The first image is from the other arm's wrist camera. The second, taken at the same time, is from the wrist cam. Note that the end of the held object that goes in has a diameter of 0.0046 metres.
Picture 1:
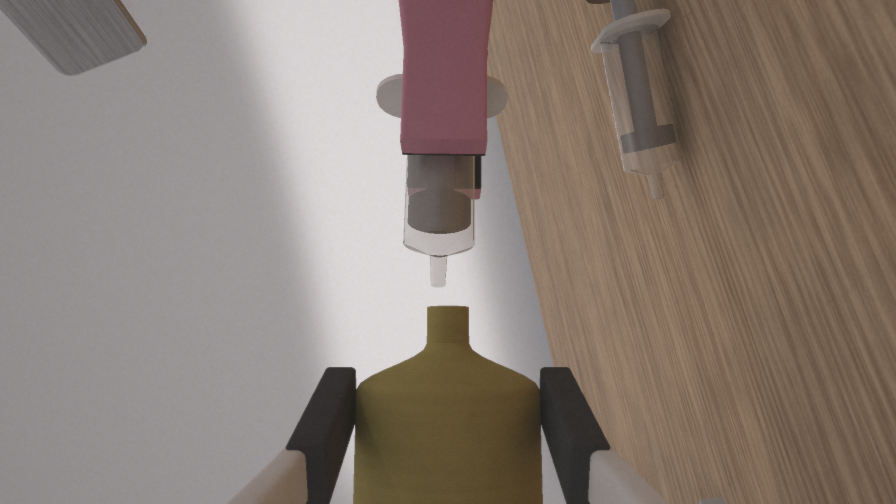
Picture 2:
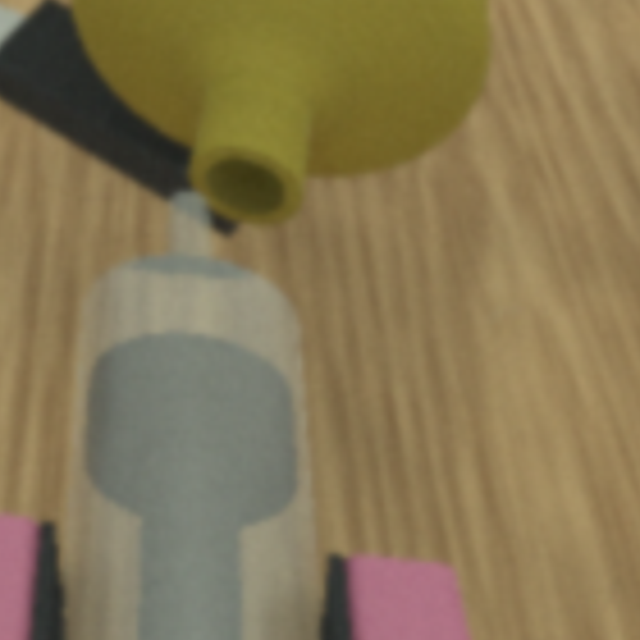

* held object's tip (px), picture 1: (438, 285)
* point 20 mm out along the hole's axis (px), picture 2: (215, 388)
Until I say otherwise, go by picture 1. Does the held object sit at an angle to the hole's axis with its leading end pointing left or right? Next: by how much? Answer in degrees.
left, 0.9°
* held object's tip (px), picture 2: (189, 204)
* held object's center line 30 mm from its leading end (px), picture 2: (189, 568)
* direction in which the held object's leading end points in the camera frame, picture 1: [-0.01, 0.95, -0.33]
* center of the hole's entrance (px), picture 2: (245, 186)
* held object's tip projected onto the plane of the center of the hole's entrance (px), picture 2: (197, 158)
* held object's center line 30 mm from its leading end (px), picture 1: (440, 180)
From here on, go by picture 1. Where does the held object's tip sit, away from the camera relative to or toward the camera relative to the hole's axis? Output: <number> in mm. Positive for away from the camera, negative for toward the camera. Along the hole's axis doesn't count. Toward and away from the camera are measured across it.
-4.8
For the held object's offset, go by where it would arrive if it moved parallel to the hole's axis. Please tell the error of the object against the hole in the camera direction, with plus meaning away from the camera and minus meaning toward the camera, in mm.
-4.8 mm
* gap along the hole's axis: 5.2 mm
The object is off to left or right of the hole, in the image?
Left
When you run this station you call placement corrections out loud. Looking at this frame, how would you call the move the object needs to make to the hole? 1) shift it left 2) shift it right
2
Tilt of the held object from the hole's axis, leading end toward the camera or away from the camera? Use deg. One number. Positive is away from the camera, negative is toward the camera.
-9.6
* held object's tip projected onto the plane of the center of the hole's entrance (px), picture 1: (437, 305)
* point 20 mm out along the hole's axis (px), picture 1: (448, 232)
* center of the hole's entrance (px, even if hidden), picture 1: (448, 307)
